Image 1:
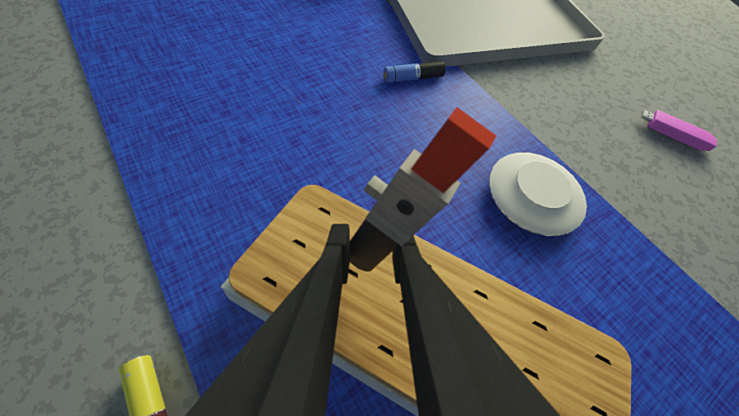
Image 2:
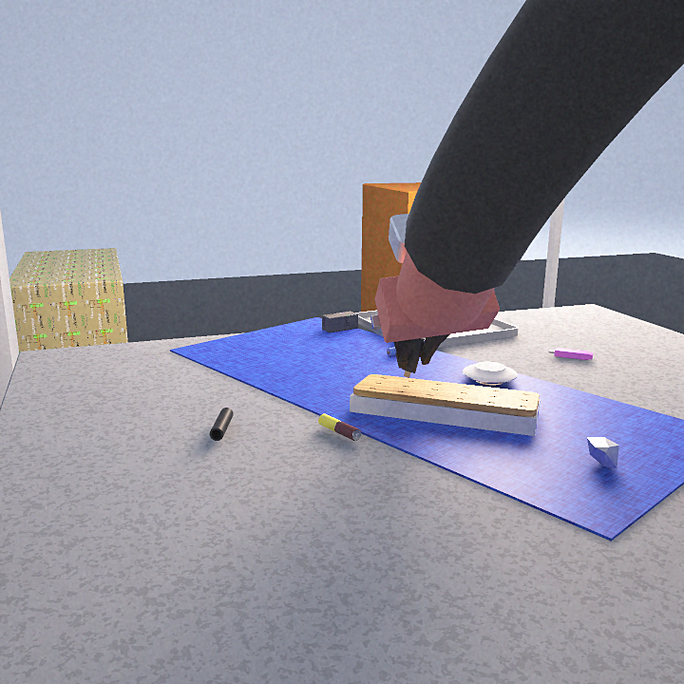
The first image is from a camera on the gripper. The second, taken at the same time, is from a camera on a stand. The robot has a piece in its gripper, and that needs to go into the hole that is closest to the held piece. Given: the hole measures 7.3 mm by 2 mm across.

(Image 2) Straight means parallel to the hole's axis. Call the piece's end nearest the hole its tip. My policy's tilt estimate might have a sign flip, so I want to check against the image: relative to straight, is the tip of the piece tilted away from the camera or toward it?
The tip is tilted away from the camera.

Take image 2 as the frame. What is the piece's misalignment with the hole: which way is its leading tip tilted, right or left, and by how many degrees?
Left, 11 degrees

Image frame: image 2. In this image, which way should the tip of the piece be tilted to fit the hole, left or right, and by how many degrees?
Right, 11 degrees
